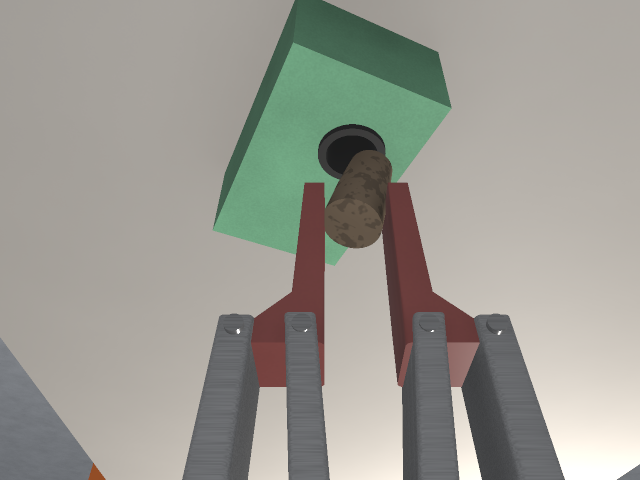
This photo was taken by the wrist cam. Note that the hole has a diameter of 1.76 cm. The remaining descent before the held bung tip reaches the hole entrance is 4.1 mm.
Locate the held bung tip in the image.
[370, 169]

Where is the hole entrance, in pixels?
[351, 156]

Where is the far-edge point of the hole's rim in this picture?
[352, 175]

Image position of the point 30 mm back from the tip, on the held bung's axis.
[352, 221]

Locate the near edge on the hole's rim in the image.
[350, 135]

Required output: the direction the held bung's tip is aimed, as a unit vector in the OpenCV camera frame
[0.24, -0.60, 0.77]

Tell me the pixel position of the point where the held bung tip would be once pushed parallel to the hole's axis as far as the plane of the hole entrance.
[370, 161]

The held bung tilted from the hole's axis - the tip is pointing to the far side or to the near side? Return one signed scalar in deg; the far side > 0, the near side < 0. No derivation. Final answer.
11

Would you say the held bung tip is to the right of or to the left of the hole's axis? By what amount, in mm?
Right, 6.2 mm

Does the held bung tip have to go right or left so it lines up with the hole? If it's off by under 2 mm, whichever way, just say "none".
Left

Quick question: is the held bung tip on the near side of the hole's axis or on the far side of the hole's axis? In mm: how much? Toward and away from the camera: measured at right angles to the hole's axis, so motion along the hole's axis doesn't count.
Far side, 2.6 mm

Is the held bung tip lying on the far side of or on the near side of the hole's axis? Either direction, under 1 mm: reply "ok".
Far side

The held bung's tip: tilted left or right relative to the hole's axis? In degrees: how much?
Right, 12°

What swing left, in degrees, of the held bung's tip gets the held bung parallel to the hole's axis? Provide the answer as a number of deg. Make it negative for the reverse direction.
12
